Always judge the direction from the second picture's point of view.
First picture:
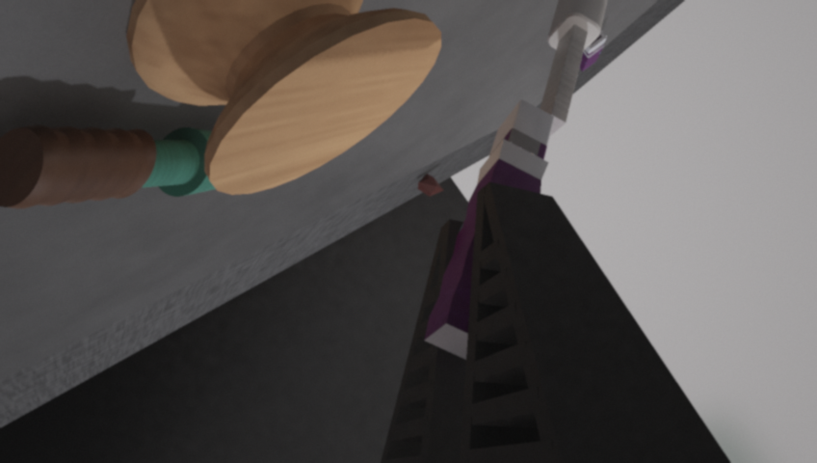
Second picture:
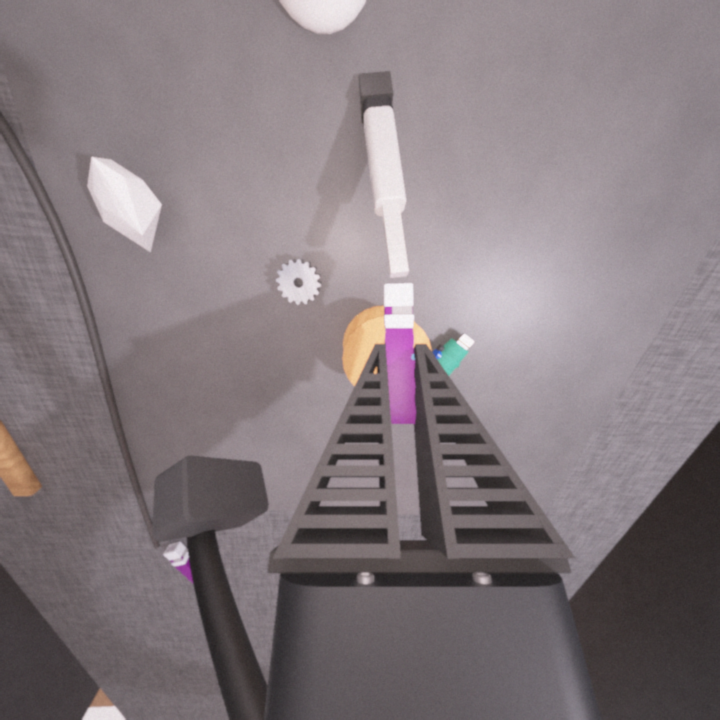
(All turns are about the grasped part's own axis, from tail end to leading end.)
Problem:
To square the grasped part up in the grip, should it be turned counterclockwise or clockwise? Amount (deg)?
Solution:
4.2° clockwise
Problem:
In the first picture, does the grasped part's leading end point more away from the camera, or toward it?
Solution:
Away
